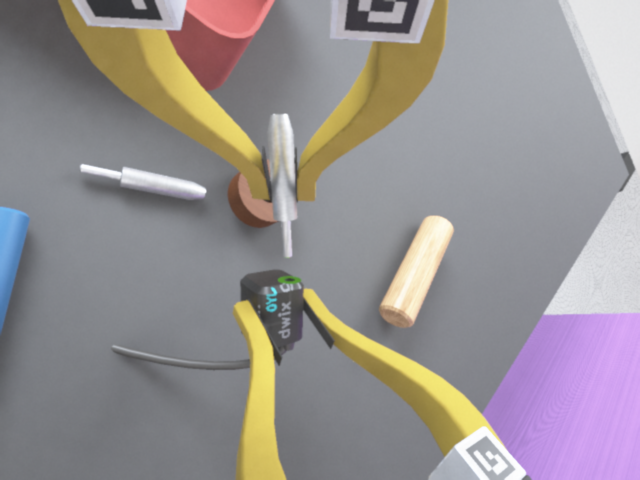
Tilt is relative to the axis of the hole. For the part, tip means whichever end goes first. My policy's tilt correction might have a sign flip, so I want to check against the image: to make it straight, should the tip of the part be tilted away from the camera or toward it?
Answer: The tip should be tilted toward the camera.
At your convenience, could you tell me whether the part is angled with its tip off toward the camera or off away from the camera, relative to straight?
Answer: Away
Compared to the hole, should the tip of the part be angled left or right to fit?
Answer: Left.
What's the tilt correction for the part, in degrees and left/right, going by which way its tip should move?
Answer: 4° left
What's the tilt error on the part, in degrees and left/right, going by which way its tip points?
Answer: 4° right
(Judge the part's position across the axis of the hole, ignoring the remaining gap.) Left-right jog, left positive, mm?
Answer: -1.1 mm
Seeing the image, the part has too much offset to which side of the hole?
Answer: The left
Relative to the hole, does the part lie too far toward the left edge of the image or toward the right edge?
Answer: It lies too far toward the left edge.
